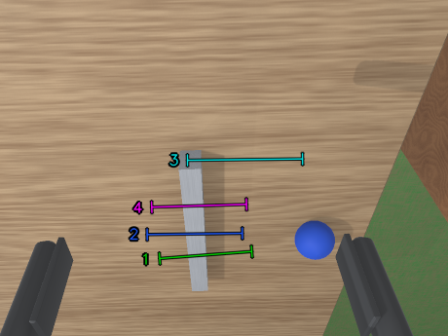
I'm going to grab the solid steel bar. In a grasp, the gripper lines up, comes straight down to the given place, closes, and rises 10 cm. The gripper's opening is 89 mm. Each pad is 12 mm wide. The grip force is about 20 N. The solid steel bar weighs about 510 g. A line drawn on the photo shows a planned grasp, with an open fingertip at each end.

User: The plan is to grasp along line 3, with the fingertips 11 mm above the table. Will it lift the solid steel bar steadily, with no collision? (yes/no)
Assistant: no
